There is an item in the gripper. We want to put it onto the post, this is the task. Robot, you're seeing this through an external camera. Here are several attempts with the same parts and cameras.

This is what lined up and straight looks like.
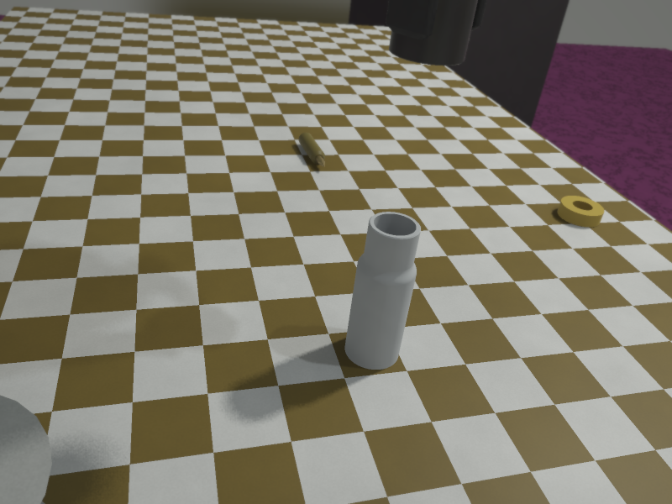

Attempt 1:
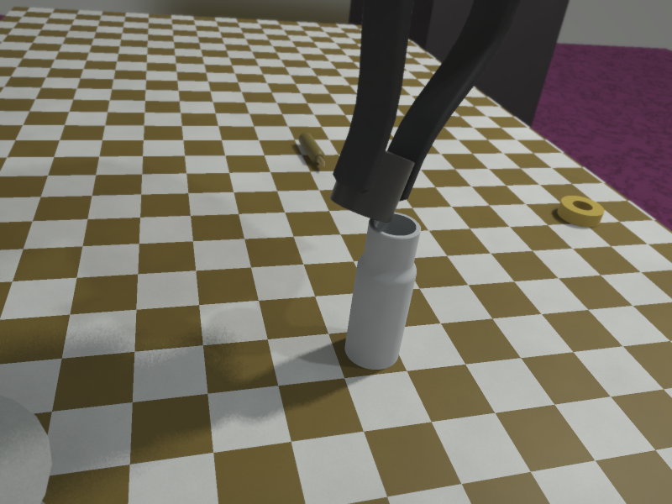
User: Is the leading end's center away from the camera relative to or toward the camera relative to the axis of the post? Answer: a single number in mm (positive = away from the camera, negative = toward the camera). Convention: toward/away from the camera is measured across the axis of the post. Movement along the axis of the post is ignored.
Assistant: -2.5

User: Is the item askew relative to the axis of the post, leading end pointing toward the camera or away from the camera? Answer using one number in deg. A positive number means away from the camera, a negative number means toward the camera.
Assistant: -21
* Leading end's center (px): [359, 209]
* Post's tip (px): [395, 224]
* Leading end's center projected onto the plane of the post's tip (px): [358, 221]

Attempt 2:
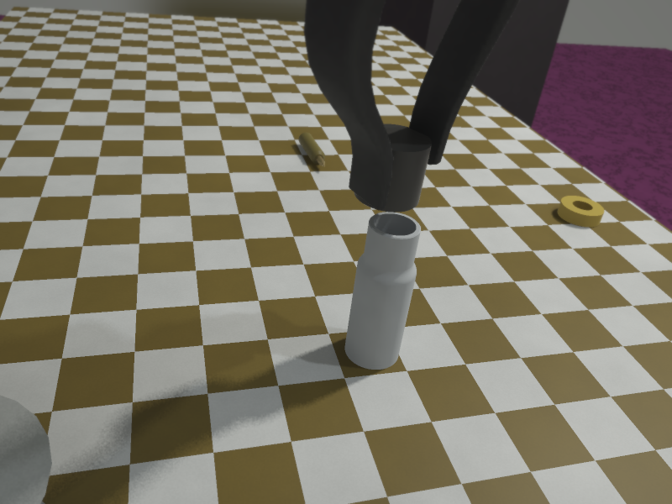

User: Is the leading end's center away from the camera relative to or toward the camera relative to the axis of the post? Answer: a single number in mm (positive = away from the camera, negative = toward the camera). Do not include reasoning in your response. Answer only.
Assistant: +1.5

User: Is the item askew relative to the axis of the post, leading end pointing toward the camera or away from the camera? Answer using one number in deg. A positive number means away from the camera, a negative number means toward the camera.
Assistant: +1
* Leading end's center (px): [386, 196]
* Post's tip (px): [395, 224]
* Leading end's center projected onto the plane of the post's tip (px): [382, 220]

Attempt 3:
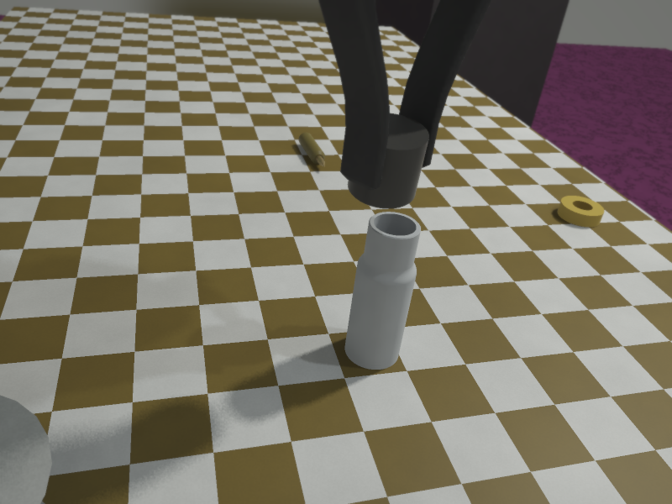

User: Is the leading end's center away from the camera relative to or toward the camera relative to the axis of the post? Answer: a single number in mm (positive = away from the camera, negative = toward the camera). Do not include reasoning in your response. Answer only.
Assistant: -5.6

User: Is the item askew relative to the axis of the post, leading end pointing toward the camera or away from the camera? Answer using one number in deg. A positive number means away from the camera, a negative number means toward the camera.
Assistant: +8
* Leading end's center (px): [381, 188]
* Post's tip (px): [395, 224]
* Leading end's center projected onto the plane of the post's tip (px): [374, 228]

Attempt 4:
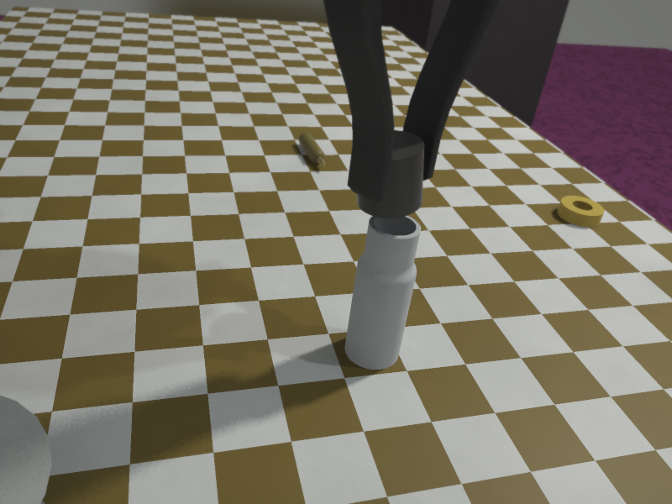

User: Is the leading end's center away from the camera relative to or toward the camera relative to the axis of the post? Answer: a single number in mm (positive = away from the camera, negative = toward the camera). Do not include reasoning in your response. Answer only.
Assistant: +3.1

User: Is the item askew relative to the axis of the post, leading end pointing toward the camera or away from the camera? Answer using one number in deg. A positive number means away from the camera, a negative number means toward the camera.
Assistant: +4
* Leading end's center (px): [389, 201]
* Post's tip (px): [395, 224]
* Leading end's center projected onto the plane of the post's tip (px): [386, 218]

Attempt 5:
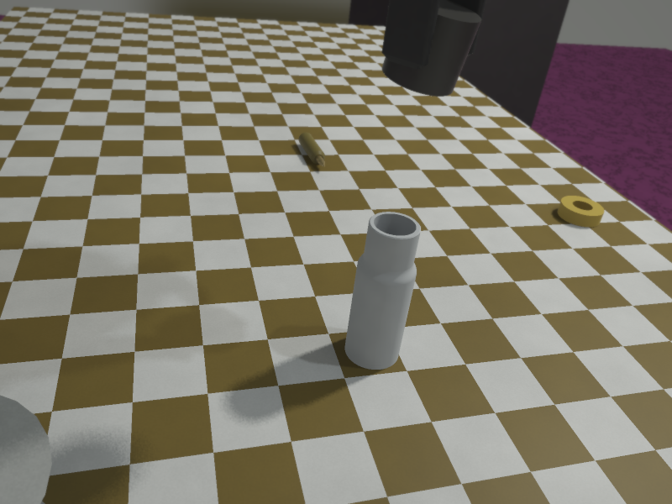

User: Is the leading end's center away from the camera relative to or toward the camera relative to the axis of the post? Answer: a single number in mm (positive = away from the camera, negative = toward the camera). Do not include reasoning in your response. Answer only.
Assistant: -0.9

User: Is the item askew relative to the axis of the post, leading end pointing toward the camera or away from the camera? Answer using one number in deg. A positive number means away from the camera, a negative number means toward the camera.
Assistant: +3
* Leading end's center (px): [417, 79]
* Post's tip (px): [395, 224]
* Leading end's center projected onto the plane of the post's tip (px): [391, 224]

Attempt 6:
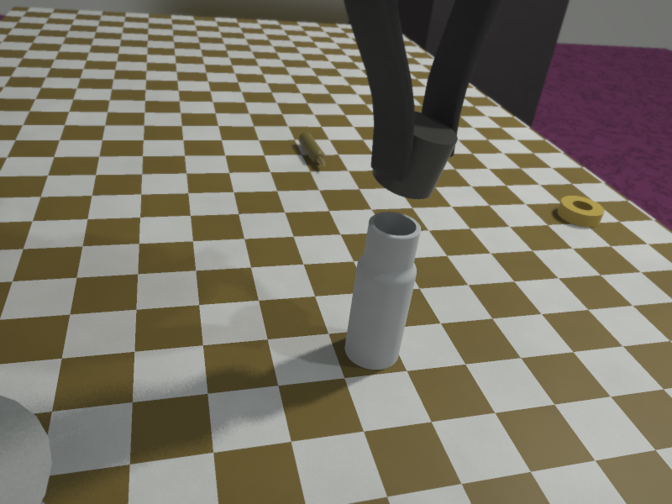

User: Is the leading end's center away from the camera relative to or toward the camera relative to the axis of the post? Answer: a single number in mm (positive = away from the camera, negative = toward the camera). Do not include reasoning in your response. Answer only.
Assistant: +10.4

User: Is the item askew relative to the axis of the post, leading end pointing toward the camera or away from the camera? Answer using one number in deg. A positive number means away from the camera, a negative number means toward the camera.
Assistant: +1
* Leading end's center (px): [402, 181]
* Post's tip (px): [395, 224]
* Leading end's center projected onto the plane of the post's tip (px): [396, 211]

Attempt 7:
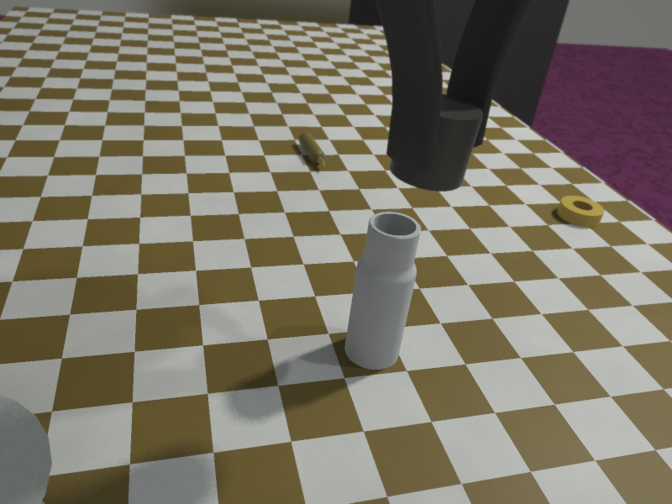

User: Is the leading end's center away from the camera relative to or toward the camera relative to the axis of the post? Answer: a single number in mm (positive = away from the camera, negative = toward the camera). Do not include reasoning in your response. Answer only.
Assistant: -16.7

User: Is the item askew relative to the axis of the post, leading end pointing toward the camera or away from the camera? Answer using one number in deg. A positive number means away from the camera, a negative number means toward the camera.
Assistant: -1
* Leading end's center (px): [425, 174]
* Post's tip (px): [395, 224]
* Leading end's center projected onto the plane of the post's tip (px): [409, 249]
